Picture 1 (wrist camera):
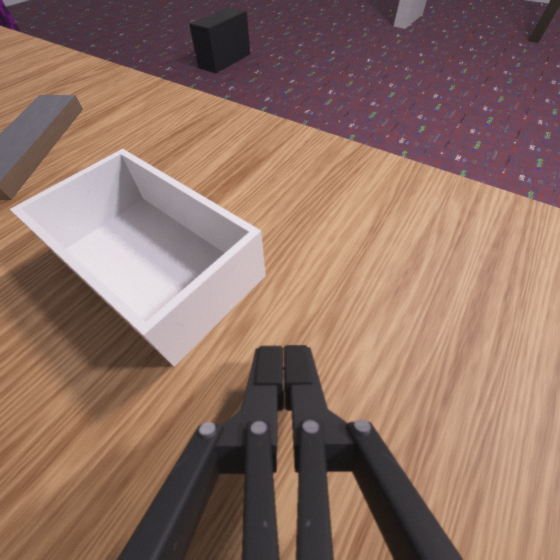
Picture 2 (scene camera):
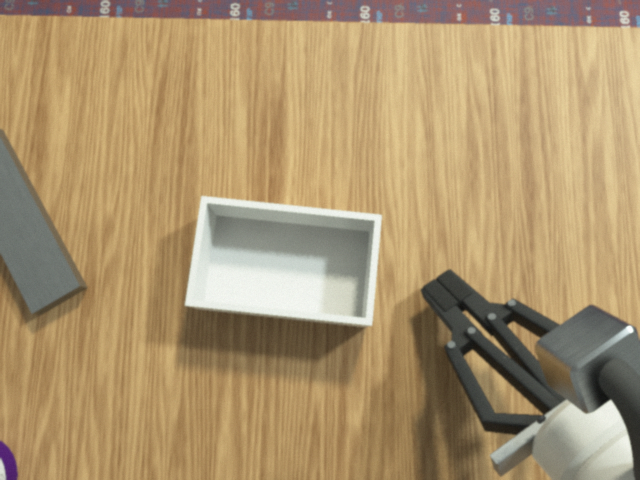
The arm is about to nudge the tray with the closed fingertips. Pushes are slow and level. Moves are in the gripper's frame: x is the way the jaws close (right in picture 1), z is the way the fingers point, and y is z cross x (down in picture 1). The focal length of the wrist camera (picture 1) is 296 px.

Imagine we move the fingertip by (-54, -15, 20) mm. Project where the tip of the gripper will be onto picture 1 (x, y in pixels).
(175, 311)

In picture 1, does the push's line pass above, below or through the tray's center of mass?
Below it

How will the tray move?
It slides, and turns clockwise by about 10° (seen from above).

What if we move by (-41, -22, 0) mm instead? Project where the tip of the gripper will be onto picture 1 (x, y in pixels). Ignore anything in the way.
(186, 317)
